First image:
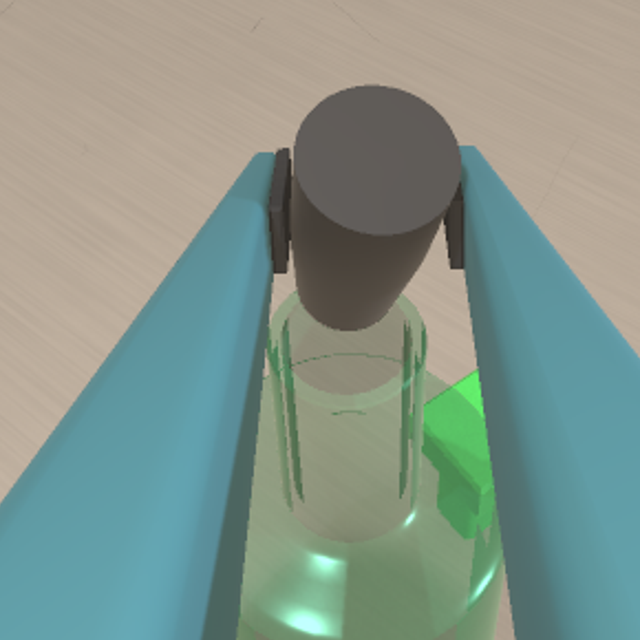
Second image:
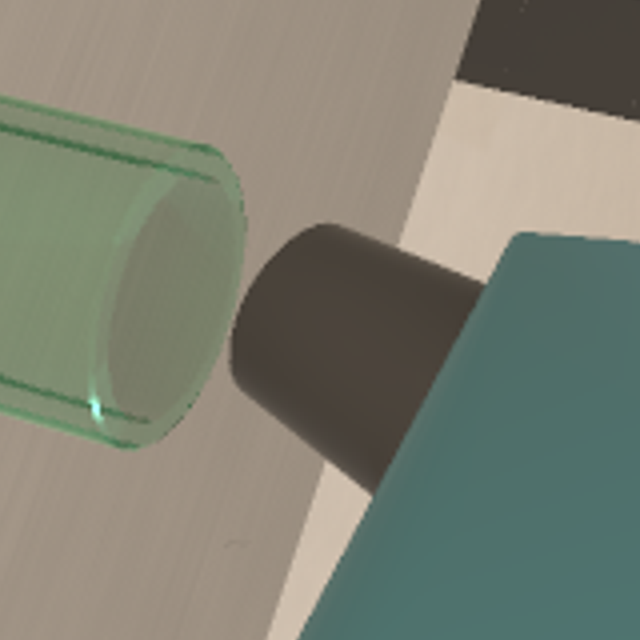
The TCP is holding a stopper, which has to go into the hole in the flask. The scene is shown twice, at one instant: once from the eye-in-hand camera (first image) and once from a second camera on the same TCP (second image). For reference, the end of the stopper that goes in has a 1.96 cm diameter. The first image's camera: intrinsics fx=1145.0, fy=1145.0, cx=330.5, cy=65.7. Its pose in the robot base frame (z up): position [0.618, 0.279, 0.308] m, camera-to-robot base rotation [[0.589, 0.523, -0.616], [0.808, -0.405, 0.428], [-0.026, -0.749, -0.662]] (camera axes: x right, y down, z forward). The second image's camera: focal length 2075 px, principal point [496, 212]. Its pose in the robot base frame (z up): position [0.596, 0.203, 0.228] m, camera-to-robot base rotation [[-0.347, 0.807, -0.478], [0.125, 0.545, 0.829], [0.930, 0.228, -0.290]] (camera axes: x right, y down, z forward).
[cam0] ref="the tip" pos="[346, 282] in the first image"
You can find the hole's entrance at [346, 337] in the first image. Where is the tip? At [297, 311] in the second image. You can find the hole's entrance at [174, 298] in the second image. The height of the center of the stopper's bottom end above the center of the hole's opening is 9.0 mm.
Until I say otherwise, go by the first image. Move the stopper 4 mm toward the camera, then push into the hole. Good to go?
No. Swing the stopper's rear end 6° left and 16° away from the camera, pivoting on its tip. Then make that move, and slide it straight in.
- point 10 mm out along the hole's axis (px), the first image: [345, 297]
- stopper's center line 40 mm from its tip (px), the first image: [377, 159]
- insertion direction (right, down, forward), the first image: [0.03, 0.75, 0.66]
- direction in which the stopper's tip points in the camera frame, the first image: [-0.08, 0.54, 0.84]
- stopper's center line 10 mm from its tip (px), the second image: [392, 366]
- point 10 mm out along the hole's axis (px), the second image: [288, 329]
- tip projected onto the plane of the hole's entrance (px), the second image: [196, 284]
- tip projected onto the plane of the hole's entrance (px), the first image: [347, 318]

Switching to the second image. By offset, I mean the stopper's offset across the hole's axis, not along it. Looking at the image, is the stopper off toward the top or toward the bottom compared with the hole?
It's off toward the top of the image.
